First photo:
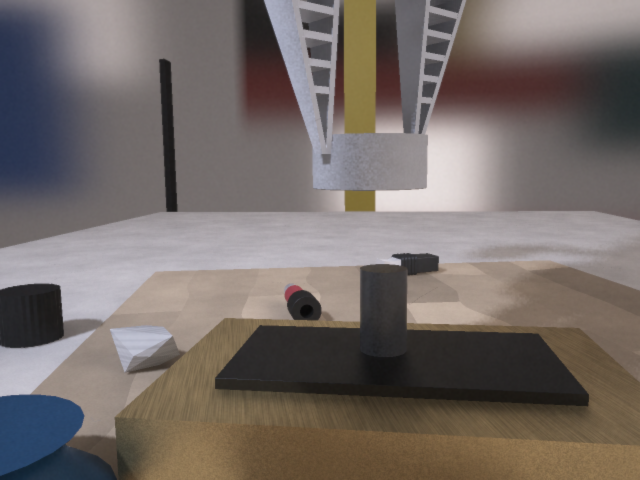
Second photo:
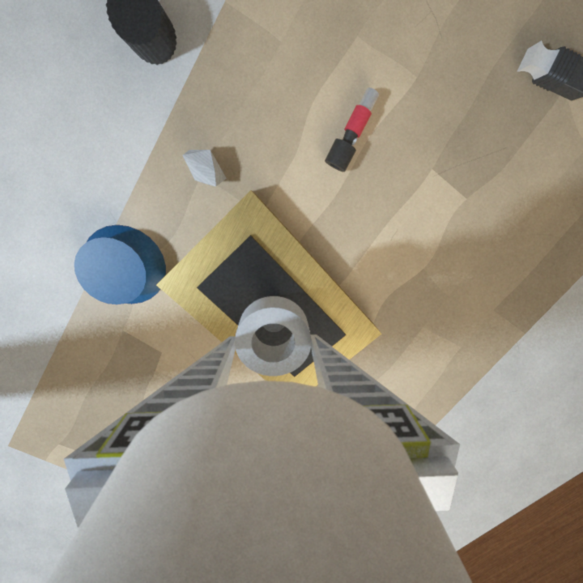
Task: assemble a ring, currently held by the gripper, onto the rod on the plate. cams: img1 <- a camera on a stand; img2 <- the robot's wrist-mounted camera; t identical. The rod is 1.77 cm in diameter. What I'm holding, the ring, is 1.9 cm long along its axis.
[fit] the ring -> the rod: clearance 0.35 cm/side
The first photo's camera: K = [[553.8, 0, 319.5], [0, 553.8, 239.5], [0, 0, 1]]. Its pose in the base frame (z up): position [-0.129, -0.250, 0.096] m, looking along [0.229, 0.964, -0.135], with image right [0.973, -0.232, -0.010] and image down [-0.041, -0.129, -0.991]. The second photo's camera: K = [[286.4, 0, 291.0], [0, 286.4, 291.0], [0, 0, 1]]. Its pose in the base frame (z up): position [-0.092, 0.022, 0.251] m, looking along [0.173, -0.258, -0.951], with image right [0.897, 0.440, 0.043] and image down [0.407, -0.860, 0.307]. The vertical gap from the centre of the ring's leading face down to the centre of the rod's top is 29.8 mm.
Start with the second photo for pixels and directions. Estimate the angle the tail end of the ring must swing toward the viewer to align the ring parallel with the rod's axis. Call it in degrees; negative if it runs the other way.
0.1
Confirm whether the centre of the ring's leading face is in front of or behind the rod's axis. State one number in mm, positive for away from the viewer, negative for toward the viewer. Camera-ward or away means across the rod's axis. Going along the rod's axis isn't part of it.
-8.2
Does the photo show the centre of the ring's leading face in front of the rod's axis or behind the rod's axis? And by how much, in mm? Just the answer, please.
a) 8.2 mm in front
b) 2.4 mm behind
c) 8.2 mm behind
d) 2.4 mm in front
a
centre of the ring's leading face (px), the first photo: (369, 188)
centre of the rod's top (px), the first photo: (383, 268)
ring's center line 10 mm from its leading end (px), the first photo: (369, 161)
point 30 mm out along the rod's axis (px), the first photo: (384, 188)
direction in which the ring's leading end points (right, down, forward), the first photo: [0.01, 0.99, 0.14]
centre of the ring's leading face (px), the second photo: (273, 328)
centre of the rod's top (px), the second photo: (273, 321)
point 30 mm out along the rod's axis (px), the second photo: (273, 340)
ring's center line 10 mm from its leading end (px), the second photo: (273, 335)
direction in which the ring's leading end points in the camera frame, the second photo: [-0.04, -0.31, 0.95]
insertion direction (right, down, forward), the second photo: [-0.04, -0.31, 0.95]
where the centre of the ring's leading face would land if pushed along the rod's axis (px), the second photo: (274, 310)
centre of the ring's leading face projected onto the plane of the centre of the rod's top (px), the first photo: (369, 265)
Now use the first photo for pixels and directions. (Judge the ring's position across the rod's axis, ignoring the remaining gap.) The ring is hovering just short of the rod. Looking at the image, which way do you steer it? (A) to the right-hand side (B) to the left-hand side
A
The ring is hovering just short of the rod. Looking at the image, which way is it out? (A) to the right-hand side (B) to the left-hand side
B
